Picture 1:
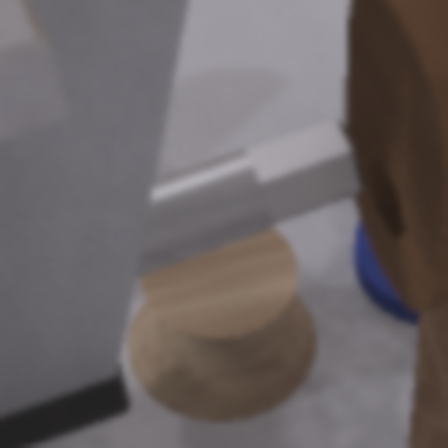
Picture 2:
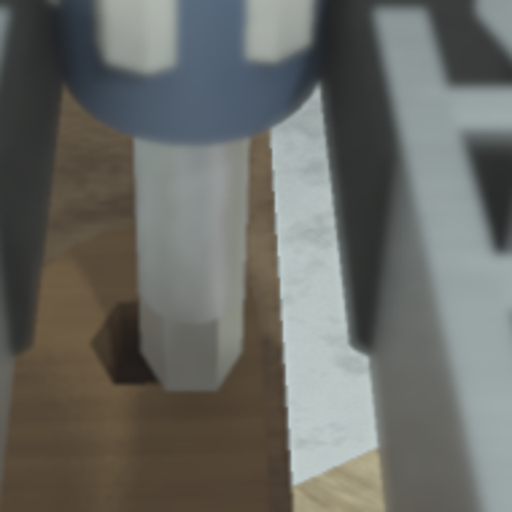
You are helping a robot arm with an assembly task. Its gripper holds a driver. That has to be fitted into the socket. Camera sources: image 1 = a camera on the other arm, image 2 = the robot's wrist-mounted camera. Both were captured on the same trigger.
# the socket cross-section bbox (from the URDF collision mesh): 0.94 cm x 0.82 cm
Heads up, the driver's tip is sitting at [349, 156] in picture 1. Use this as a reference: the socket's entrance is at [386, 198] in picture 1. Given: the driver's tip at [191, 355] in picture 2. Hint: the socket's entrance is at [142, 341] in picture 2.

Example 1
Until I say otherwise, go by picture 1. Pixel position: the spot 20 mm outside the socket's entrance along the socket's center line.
[200, 263]

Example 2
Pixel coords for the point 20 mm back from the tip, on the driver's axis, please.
[161, 223]

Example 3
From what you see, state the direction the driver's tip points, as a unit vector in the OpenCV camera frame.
[0.94, -0.34, 0.02]

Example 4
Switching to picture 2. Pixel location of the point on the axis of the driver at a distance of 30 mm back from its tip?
[191, 100]

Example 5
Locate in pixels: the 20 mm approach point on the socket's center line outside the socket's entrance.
[124, 201]

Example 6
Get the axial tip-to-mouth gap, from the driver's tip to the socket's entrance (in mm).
2.1 mm

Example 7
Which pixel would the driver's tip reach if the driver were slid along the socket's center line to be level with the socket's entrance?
[192, 368]

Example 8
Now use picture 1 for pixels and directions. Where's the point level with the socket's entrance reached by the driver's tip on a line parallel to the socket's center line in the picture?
[368, 149]

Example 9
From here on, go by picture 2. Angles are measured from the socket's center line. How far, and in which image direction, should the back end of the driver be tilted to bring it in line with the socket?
3° to the left

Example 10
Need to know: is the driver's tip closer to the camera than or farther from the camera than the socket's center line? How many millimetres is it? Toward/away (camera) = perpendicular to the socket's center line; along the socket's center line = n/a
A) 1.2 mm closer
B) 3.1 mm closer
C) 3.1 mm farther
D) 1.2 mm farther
B

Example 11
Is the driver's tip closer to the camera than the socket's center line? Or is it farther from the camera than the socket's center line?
closer

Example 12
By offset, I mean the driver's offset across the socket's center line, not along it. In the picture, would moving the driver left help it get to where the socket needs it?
Yes

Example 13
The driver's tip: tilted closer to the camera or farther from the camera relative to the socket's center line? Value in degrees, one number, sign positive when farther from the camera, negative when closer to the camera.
-4

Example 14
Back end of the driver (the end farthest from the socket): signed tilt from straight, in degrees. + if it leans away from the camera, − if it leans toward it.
4°

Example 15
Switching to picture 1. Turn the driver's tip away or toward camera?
away

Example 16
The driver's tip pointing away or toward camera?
toward
